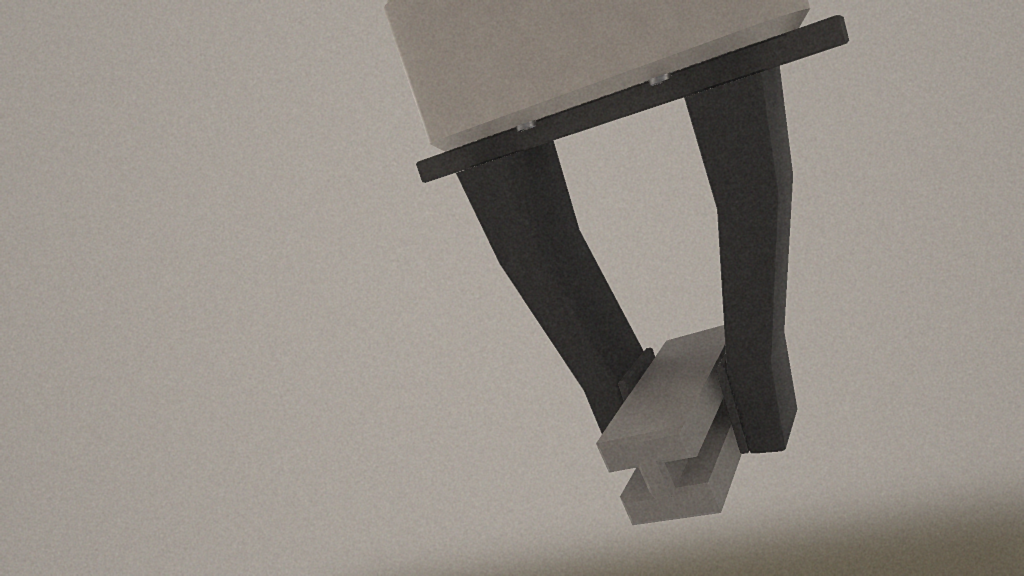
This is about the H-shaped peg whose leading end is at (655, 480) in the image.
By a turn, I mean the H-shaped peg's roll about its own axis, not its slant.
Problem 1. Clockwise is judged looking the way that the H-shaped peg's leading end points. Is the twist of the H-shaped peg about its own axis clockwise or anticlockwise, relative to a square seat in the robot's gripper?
Clockwise
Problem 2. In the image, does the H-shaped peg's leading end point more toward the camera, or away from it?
Toward
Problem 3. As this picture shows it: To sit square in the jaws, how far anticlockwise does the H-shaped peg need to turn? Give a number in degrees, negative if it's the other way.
-6
